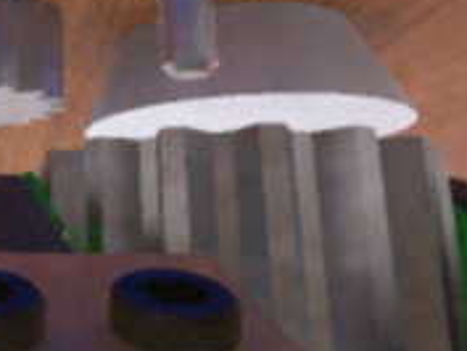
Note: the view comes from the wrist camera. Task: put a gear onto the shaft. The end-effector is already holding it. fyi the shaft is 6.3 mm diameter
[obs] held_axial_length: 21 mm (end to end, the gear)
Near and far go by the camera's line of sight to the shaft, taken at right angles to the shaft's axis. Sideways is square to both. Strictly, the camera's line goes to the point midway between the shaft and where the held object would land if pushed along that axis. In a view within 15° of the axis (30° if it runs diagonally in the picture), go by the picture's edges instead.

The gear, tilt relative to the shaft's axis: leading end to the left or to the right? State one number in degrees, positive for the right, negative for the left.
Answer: 1
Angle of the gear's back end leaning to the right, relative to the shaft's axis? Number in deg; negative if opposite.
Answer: -1
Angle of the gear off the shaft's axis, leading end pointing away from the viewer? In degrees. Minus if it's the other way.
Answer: 0
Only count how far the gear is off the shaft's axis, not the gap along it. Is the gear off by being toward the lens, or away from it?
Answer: Toward the lens, 5.0 mm.
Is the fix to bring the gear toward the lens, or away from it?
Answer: Away from the lens, 5.0 mm.
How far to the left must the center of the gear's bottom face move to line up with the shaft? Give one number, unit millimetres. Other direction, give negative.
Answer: 3.1
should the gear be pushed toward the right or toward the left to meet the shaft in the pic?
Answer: toward the left
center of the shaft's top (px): (190, 75)
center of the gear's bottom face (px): (226, 161)
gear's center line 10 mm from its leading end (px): (233, 254)
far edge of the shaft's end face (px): (191, 79)
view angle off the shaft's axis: 75 degrees
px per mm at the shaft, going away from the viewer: 2.1
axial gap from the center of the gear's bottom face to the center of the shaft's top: 11.4 mm
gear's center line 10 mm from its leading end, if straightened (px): (234, 254)
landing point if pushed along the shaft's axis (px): (217, 62)
